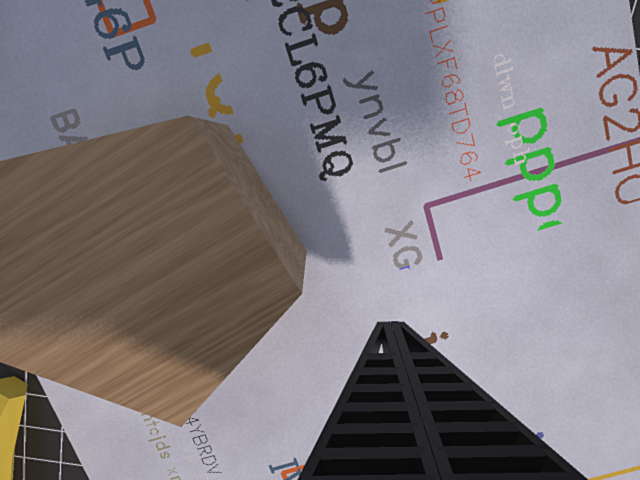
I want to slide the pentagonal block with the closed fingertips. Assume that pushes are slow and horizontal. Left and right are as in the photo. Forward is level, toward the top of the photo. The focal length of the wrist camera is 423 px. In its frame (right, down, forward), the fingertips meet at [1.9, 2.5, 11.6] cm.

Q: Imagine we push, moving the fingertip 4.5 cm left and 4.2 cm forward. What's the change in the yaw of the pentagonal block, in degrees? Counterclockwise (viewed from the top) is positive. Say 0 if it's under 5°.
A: 39
